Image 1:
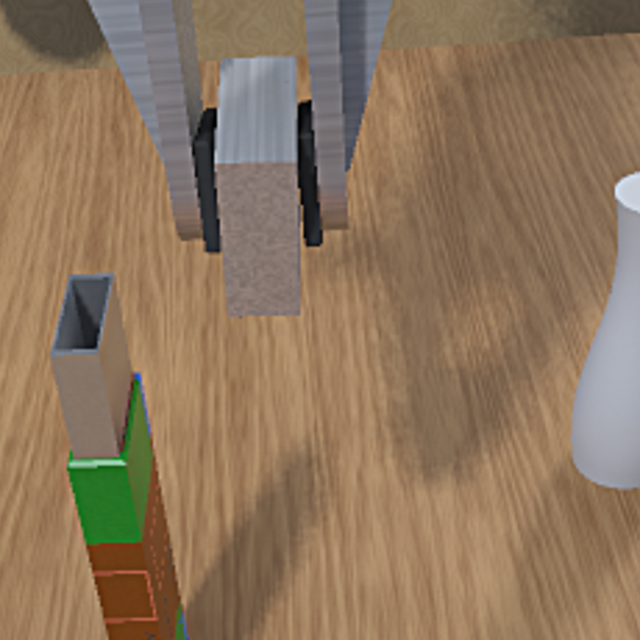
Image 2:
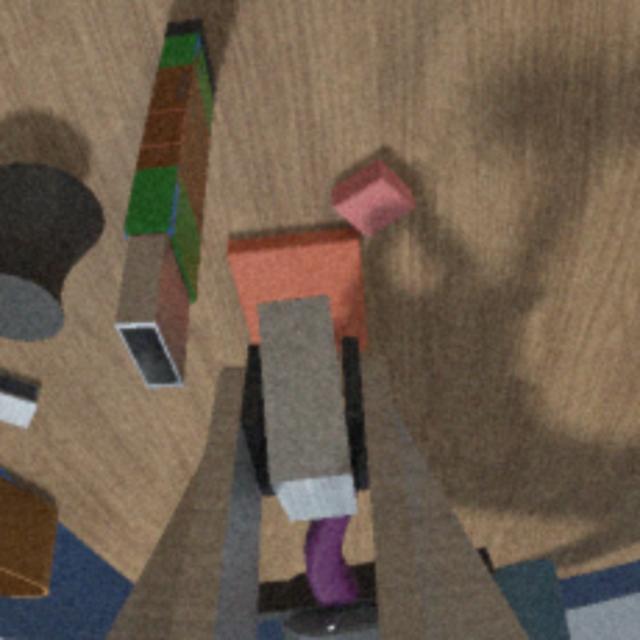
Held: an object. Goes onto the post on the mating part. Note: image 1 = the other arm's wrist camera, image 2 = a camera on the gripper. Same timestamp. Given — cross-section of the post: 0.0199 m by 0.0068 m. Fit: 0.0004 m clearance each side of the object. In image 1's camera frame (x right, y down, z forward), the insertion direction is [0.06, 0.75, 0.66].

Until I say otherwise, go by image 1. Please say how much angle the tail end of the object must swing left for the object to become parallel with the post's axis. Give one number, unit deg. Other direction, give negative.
1

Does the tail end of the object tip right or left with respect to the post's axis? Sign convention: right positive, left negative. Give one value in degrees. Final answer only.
1

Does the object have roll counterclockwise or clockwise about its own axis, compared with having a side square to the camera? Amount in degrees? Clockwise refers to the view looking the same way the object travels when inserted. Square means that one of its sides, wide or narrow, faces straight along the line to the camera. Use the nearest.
3 degrees clockwise

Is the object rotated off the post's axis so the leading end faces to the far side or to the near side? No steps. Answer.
Far side

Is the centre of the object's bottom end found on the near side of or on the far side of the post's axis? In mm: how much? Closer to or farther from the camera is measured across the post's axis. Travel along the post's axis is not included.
3 mm to the far side

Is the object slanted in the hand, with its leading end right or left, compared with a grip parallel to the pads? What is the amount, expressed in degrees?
3 degrees left

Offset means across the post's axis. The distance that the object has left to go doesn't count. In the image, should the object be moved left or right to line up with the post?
Left

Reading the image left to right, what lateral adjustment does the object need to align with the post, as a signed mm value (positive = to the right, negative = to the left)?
-27 mm
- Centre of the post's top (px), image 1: [83, 312]
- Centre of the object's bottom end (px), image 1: [265, 262]
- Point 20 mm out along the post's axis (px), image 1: [58, 192]
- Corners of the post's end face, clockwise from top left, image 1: [69, 274], [114, 272], [98, 353], [49, 355]
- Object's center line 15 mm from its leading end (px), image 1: [260, 180]
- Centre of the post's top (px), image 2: [150, 357]
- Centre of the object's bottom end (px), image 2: [301, 334]
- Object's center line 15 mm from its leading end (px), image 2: [310, 423]
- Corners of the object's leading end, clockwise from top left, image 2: [257, 302], [328, 293], [337, 361], [278, 369]
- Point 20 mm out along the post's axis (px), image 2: [140, 461]
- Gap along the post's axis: 3 mm
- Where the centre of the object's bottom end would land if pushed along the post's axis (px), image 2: [300, 321]
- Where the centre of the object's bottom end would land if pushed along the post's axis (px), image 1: [266, 277]

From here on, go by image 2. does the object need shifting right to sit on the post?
no

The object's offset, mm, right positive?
24 mm
